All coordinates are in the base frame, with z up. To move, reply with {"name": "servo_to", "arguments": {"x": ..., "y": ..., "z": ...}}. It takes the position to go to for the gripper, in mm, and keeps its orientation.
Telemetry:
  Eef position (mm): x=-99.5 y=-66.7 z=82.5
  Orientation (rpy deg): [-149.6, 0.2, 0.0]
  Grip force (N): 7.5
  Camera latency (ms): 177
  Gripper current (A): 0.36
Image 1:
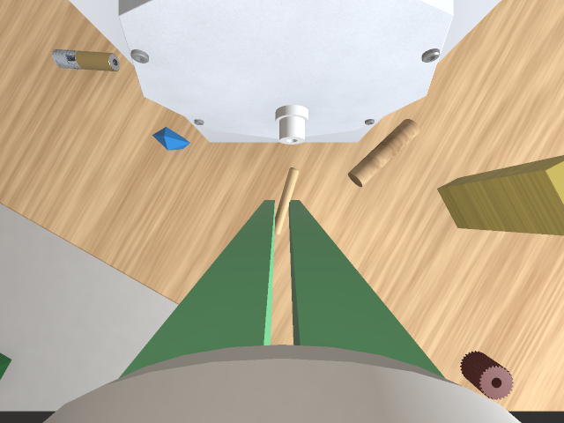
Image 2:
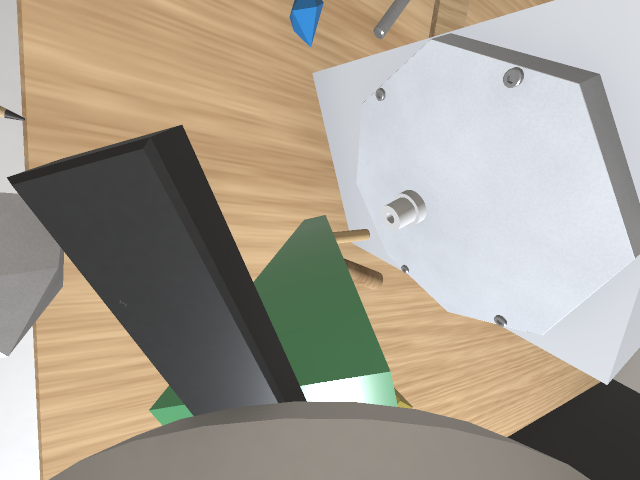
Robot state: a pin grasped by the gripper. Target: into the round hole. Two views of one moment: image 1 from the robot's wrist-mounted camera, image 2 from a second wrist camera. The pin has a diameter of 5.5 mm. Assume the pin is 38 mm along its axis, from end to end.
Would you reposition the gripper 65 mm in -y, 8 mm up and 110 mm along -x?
{"name": "servo_to", "arguments": {"x": -209.5, "y": -131.7, "z": 90.5}}
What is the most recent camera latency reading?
177 ms
